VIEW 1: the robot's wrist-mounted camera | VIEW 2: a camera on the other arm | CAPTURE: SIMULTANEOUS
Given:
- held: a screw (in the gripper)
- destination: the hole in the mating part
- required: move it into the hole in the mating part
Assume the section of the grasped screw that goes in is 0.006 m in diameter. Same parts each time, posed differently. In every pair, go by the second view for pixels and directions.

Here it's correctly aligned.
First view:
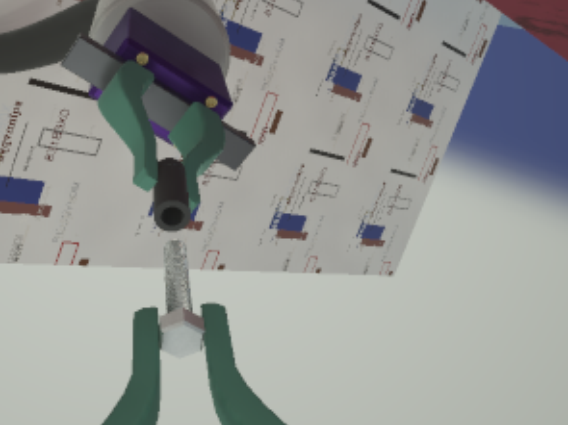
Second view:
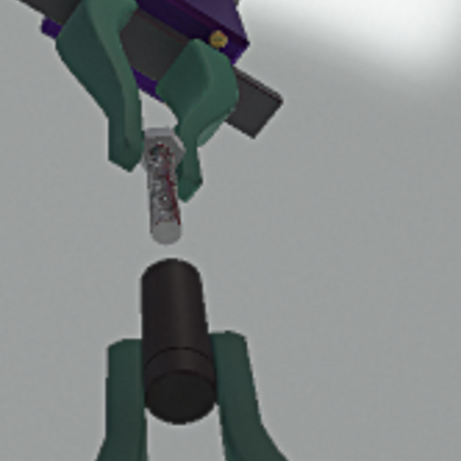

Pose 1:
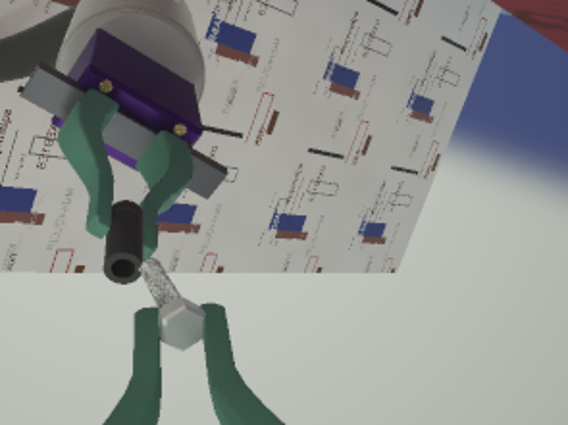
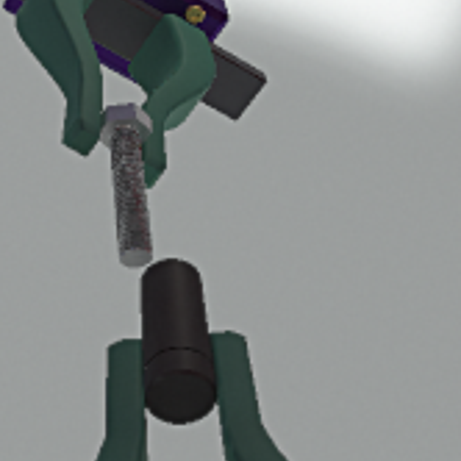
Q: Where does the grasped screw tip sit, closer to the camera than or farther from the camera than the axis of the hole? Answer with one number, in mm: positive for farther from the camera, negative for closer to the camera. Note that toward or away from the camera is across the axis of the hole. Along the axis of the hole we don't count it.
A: -4.6

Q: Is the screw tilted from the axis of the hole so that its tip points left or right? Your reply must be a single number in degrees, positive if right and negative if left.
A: 3

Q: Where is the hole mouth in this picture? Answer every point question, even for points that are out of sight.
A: (170, 283)

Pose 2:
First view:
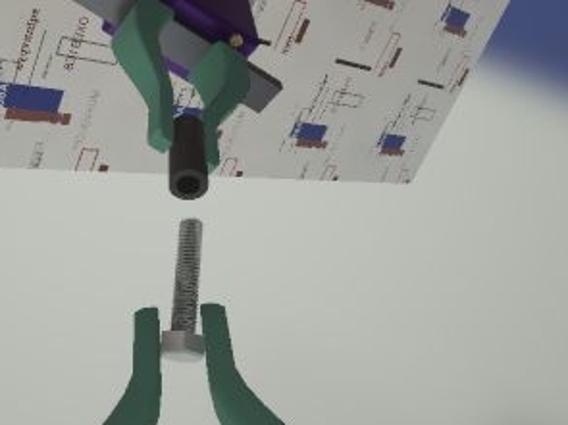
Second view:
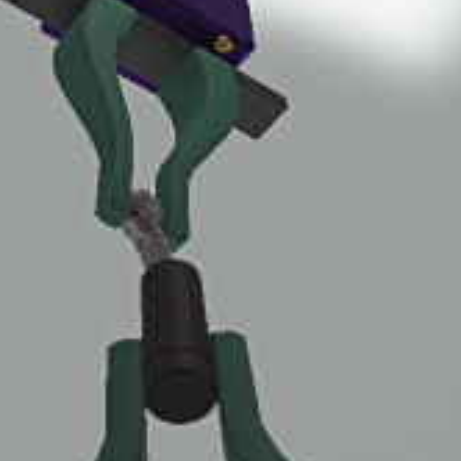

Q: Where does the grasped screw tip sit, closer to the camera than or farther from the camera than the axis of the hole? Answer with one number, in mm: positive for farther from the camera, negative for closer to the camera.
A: 2.2

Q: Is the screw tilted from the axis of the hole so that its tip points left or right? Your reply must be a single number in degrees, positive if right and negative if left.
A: 7

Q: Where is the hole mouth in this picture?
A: (170, 283)

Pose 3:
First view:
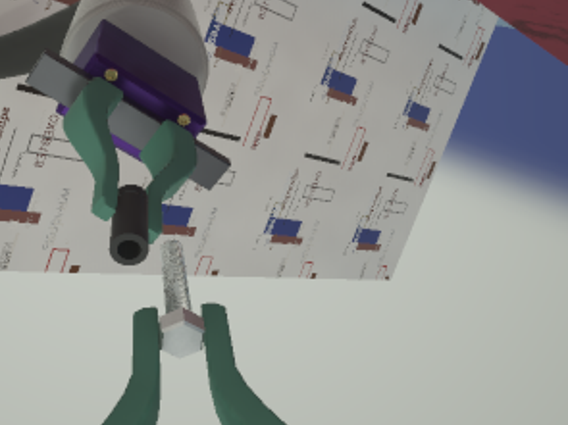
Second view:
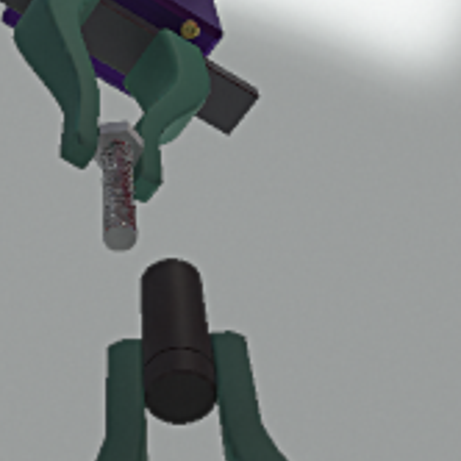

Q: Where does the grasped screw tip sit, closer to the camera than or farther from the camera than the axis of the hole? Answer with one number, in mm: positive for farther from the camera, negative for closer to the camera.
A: -7.9

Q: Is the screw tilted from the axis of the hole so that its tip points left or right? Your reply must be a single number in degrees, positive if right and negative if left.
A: 1

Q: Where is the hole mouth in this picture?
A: (170, 283)
